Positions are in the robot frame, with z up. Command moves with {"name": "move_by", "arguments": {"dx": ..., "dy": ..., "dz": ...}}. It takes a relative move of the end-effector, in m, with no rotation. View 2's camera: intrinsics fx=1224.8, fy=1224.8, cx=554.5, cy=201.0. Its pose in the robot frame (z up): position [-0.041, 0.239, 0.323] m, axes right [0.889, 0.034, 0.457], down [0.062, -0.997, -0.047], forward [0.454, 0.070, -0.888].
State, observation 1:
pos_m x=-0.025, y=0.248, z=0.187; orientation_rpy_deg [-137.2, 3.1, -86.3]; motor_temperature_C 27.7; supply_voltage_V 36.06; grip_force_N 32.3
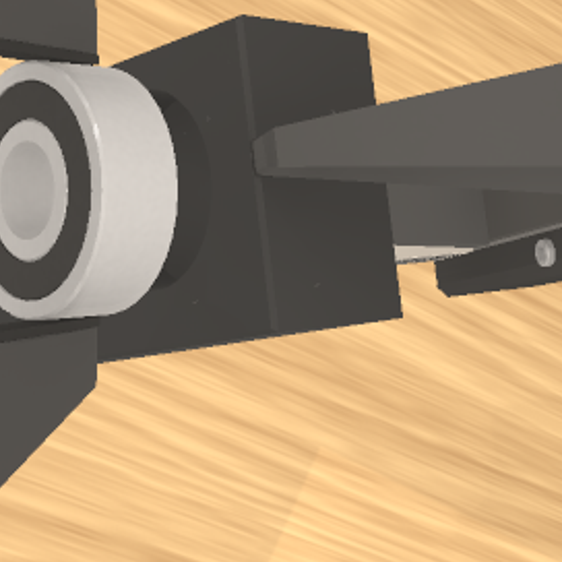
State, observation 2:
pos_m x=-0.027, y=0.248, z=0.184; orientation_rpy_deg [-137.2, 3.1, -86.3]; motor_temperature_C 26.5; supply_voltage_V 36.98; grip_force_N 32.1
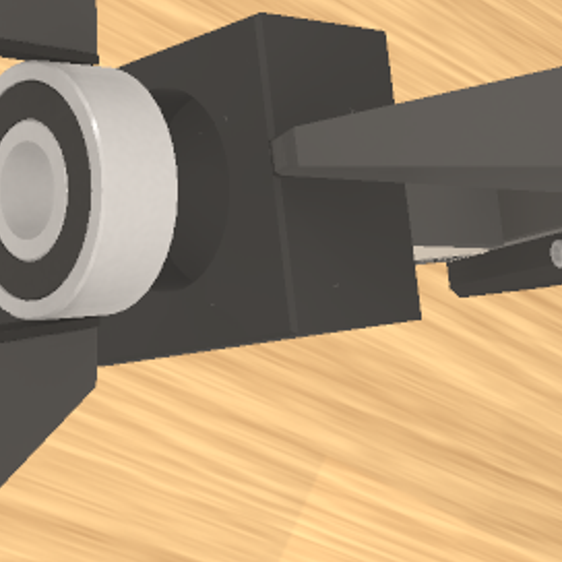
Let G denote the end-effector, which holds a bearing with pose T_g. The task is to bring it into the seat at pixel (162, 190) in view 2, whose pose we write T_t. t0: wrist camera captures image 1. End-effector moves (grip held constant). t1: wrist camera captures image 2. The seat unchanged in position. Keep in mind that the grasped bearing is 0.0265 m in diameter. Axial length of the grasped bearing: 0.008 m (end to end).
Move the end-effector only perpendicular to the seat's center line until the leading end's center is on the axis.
{"name": "move_by", "arguments": {"dx": -0.010, "dy": 0.001, "dz": -0.019}}

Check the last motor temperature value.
26.5 C

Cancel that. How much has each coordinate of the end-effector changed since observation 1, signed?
x=-0.002, y=0.000, z=-0.003

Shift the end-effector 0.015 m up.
{"name": "move_by", "arguments": {"dx": 0.000, "dy": 0.000, "dz": 0.015}}
